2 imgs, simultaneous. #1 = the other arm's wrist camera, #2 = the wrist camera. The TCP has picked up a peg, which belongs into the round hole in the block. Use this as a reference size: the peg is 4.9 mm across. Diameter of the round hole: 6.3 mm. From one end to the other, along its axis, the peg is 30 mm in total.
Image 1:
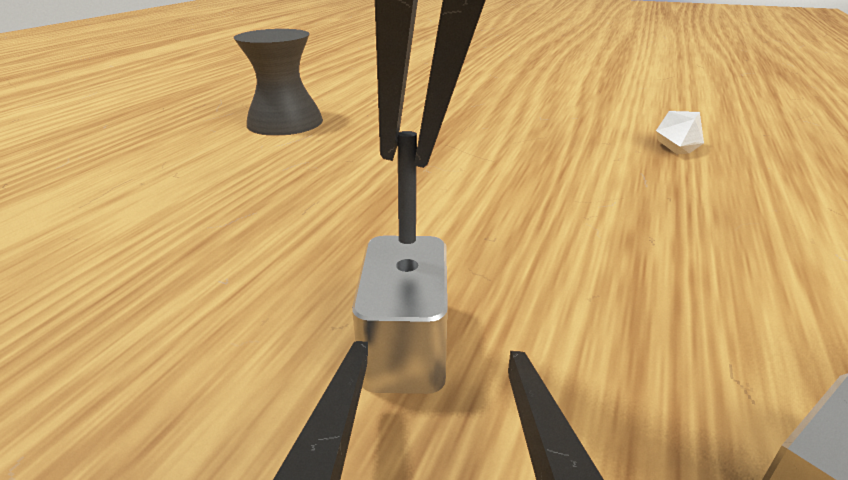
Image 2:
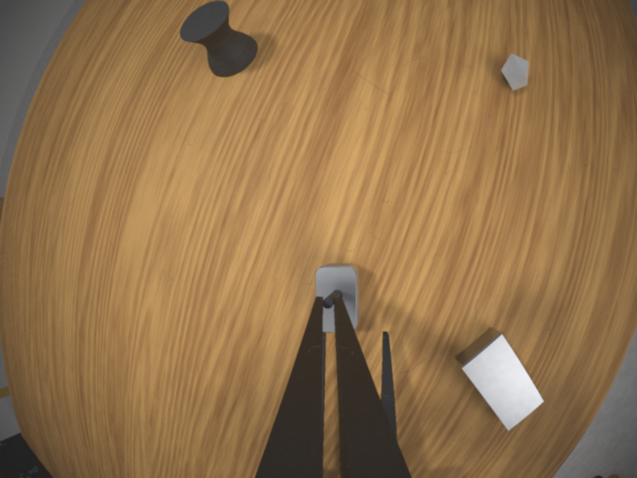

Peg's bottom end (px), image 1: [407, 239]
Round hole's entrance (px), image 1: [407, 265]
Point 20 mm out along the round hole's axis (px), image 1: [405, 202]
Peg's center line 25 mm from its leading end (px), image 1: [407, 152]
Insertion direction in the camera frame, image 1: [0.01, 0.85, 0.53]
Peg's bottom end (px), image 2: [335, 295]
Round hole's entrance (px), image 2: [337, 295]
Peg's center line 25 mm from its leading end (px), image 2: [329, 301]
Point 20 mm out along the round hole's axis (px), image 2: [332, 302]
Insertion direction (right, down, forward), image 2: [0.19, 0.02, 0.98]
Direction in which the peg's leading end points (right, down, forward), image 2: [0.18, 0.08, 0.98]
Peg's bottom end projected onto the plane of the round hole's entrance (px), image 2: [337, 293]
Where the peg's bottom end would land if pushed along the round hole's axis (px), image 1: [407, 262]
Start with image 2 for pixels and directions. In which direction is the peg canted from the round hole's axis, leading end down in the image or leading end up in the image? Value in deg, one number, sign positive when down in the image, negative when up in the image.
3
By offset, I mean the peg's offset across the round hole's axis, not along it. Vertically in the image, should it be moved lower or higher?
Lower
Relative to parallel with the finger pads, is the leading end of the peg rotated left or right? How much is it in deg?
Right, 10 deg
